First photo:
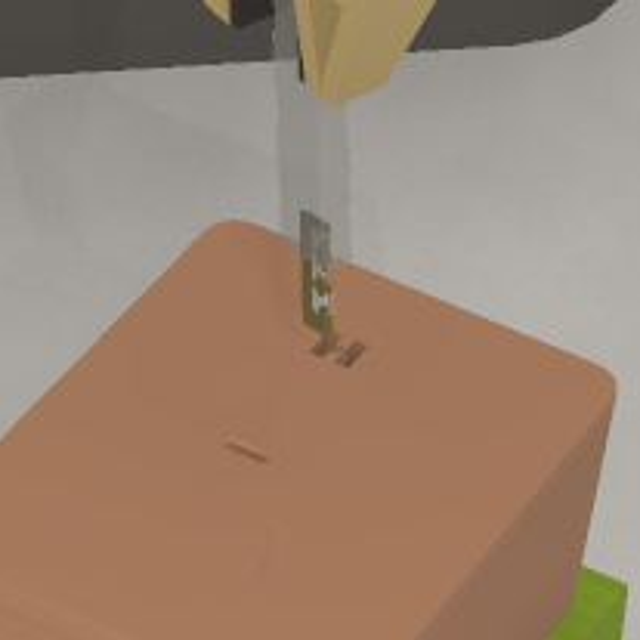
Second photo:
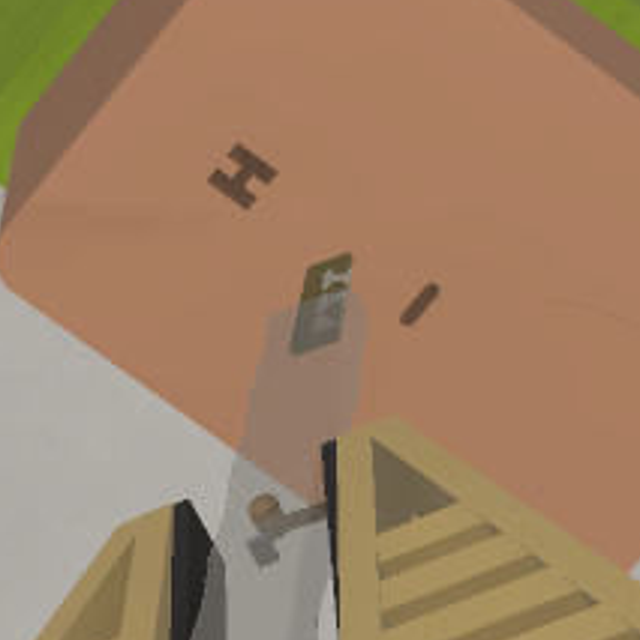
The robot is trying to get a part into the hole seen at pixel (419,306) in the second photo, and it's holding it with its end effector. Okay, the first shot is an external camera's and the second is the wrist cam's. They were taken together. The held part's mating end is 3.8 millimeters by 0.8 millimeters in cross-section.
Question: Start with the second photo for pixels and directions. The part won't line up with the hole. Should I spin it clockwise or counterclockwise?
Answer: Spin it 25° counterclockwise.

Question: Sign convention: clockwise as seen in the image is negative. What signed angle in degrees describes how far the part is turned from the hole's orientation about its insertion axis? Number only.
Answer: -25

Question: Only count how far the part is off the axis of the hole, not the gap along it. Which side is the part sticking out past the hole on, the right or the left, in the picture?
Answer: left

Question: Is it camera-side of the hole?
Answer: Yes.

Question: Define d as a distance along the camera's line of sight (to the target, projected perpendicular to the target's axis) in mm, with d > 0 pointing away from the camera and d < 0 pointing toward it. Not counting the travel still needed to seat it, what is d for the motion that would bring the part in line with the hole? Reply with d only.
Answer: 8.2

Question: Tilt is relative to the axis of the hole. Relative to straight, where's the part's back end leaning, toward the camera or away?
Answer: It's leaning away from the camera.

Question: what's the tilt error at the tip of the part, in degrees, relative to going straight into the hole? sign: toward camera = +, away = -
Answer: +4°

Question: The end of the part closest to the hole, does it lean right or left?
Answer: It leans right.

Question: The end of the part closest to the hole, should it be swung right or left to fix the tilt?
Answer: It should be swung left.
